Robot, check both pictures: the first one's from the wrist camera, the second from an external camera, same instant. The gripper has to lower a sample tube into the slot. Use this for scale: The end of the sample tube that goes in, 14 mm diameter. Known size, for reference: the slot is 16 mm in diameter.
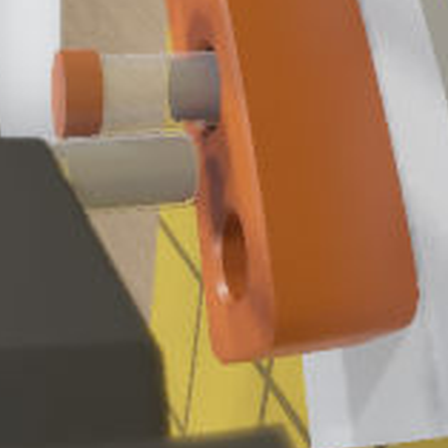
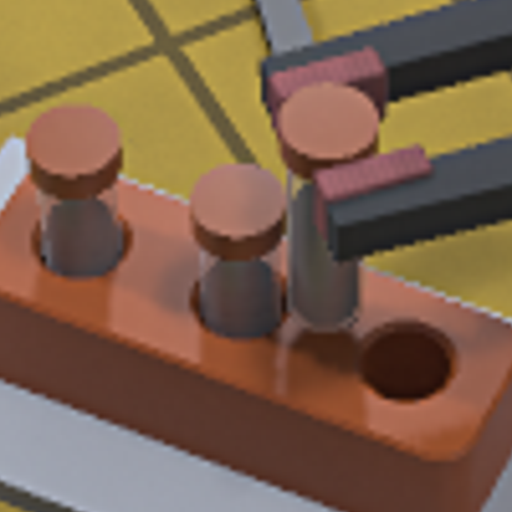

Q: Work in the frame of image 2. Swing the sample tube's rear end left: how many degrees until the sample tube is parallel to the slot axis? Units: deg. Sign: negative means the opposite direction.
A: 0.9
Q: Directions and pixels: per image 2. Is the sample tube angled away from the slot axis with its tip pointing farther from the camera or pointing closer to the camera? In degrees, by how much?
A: Farther, 0.4°
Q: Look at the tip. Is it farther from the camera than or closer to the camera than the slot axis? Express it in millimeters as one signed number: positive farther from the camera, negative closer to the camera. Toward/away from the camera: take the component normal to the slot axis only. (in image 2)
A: 8
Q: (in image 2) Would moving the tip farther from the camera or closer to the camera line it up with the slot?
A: Closer
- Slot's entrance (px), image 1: (228, 257)
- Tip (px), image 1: (192, 168)
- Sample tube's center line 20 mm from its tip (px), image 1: (82, 176)
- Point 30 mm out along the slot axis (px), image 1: (61, 270)
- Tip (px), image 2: (325, 305)
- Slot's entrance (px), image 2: (405, 361)
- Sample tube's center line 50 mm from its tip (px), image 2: (328, 121)
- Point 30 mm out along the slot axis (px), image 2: (408, 254)
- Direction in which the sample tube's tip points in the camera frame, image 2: [-0.03, 0.66, 0.75]
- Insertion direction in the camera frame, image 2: [-0.02, 0.67, 0.75]
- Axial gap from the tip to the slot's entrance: 5 mm
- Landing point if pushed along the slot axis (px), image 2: (325, 323)
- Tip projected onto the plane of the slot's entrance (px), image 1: (219, 165)
